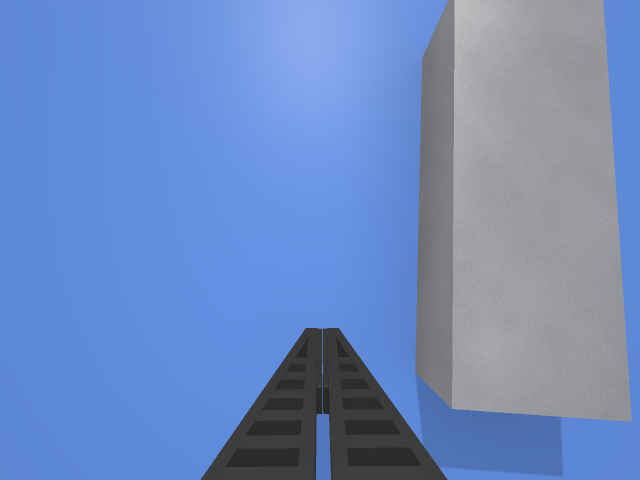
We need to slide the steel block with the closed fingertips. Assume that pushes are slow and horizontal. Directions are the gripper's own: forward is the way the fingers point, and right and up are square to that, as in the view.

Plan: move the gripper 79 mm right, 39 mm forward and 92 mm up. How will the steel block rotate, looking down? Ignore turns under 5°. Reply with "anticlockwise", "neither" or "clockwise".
clockwise
